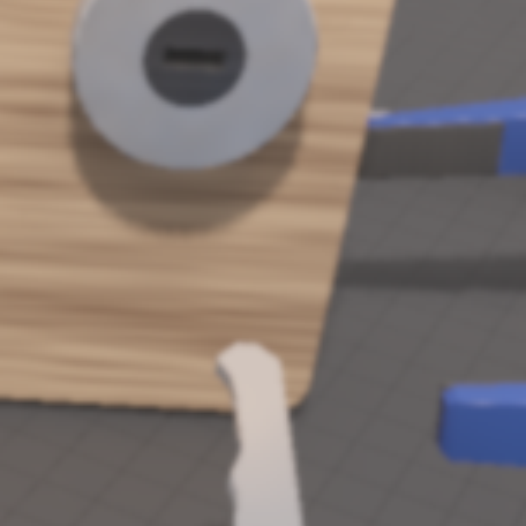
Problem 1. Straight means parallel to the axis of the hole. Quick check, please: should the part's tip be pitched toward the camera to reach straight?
No

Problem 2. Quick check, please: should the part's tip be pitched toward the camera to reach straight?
No

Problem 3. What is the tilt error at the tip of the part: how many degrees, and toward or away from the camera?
5° toward the camera

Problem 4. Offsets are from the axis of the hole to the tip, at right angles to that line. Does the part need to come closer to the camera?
Yes.

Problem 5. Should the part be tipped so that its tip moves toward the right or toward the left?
Its tip should move toward the left.

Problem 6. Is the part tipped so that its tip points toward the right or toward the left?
Its tip points toward the right.
